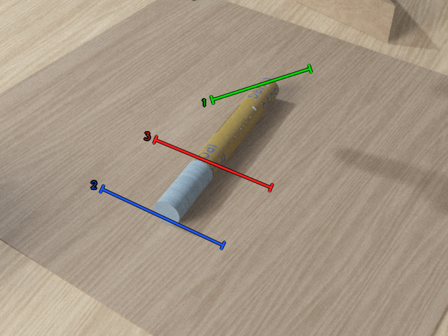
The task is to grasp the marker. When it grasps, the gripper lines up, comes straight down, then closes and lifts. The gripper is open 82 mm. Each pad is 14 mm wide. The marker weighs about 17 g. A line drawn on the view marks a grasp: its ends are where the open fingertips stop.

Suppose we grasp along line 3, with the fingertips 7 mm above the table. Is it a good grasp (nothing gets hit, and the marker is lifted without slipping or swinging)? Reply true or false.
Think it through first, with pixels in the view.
Open fingertips: (155, 139) and (270, 187)
Way in: clear.
The fingers overlap it by 9 mm from their tips.
Width at the pads: 16 mm
Once gripped, the pads press on it head-on.
Weight: about 17 g
Center of mass: (222, 143), 18 mm horizontally from the middle of where it's gripped
The pads can hold that.
Answer: true
